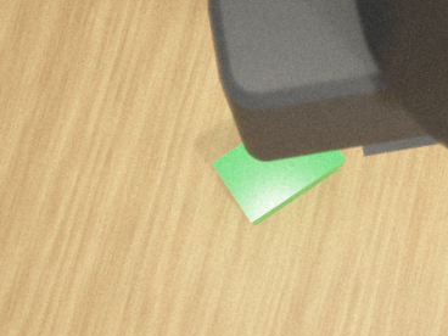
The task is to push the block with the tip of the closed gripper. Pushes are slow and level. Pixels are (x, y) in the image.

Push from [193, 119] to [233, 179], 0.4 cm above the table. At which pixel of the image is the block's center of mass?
[279, 166]

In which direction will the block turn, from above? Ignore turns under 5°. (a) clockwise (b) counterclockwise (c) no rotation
b
